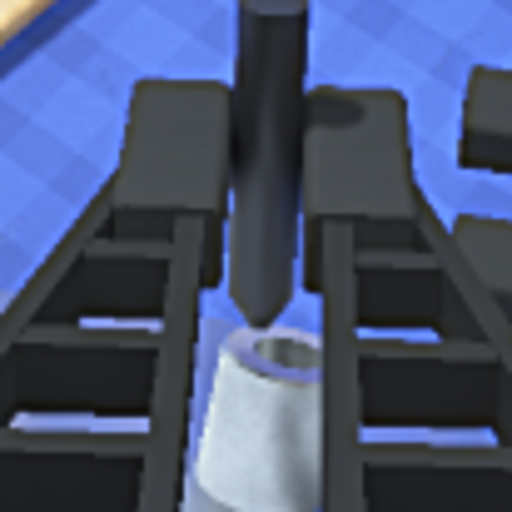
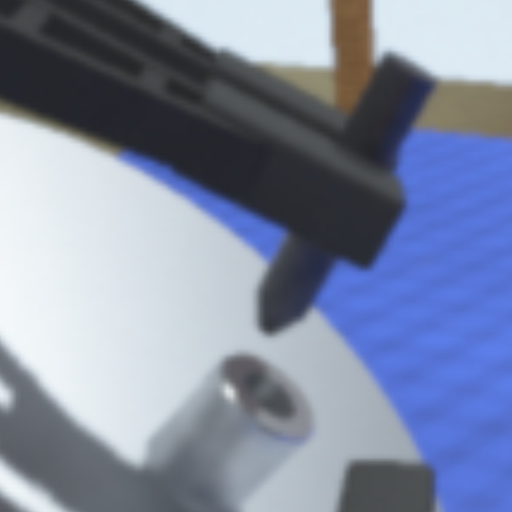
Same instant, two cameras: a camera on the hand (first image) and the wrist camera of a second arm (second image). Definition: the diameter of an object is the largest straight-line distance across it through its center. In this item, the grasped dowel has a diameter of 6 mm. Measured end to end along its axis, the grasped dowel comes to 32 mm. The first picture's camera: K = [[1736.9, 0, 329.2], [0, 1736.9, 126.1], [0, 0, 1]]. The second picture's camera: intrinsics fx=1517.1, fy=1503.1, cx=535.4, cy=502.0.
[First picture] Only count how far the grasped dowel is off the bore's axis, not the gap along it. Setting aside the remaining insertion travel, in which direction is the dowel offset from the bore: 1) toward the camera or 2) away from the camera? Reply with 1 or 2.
1
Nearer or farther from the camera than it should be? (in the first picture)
nearer
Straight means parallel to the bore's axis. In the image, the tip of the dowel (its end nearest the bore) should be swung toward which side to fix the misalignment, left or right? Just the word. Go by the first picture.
left
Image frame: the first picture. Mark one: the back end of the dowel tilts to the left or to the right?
left
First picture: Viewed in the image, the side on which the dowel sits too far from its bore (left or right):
Left
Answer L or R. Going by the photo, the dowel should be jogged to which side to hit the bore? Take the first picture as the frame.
R
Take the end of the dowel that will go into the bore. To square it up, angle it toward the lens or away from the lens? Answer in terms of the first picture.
Toward the lens
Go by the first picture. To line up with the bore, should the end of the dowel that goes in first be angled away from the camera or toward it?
toward
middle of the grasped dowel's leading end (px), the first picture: (259, 324)
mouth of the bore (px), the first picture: (289, 352)
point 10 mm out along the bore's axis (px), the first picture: (312, 254)
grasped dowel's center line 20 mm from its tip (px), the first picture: (268, 129)
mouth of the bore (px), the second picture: (270, 395)
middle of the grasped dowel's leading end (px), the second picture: (265, 331)
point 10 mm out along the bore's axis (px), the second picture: (329, 334)
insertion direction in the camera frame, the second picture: [-0.68, 0.60, 0.42]
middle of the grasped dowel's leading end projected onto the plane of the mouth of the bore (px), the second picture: (243, 355)
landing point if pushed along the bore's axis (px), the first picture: (250, 364)
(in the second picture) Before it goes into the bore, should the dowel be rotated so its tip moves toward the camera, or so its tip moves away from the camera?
It should be rotated so its tip moves away from the camera.
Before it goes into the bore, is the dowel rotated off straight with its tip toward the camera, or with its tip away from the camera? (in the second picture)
It's rotated with its tip toward the camera.
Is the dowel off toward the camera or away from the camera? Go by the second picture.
away from the camera
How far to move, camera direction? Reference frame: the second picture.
2.4 mm toward the camera.
